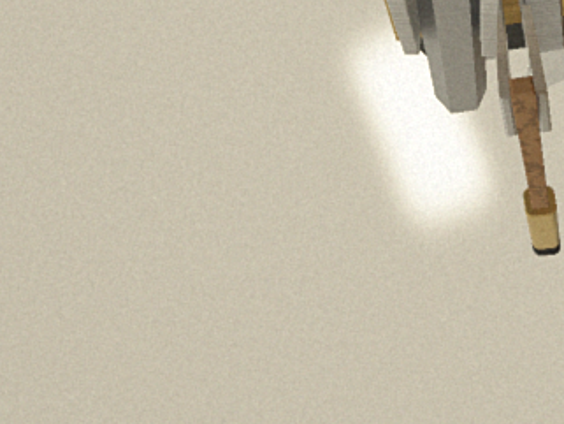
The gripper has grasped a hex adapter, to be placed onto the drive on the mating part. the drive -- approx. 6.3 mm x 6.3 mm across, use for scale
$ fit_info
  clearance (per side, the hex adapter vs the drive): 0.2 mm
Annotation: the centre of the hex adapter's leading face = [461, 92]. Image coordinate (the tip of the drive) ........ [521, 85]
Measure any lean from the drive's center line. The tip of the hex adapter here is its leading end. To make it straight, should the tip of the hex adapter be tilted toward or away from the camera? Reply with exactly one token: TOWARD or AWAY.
TOWARD
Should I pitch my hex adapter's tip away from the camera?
No.
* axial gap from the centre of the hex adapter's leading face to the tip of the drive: 0.8 mm
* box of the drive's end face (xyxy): [510, 75, 533, 95]
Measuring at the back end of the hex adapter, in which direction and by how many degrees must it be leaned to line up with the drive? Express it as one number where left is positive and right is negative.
+6°
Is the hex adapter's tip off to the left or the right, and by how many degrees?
The left, 6°
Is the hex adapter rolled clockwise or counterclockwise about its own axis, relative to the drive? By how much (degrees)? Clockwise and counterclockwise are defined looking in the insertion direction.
clockwise, 24 deg
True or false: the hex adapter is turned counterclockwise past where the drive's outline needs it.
False
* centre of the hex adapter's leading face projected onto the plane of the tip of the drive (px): [461, 94]
